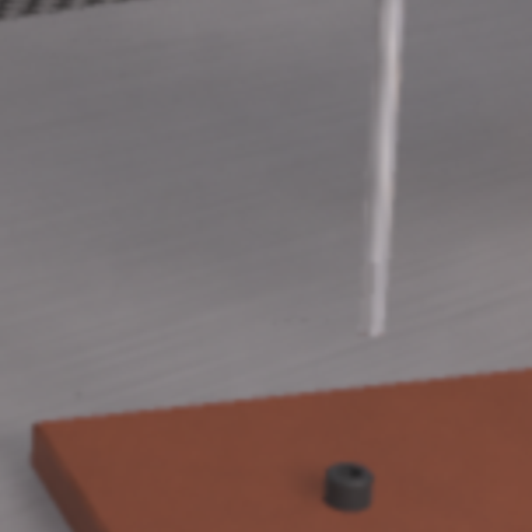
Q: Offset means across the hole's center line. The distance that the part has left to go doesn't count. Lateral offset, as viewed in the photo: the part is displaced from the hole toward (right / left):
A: Right
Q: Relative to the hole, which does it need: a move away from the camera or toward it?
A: toward
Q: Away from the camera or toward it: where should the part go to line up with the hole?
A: Toward it
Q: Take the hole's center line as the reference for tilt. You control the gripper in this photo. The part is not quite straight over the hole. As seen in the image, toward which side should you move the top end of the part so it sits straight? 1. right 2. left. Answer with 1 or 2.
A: 1
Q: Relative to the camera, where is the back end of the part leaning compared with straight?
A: Away from the camera
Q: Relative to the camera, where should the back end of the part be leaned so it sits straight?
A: Toward the camera
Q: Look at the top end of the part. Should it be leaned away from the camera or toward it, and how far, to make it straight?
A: Toward the camera, 8 degrees
